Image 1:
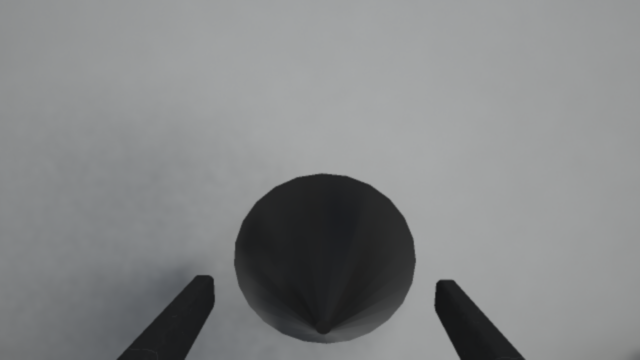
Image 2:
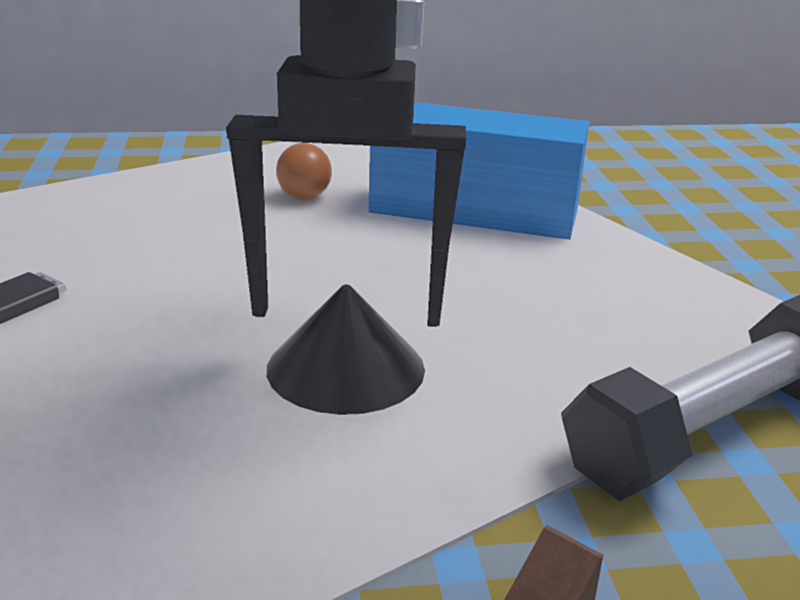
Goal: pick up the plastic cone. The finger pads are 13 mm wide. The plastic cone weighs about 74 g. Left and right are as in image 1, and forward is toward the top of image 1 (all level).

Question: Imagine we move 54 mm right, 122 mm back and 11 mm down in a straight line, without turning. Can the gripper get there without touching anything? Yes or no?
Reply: Yes
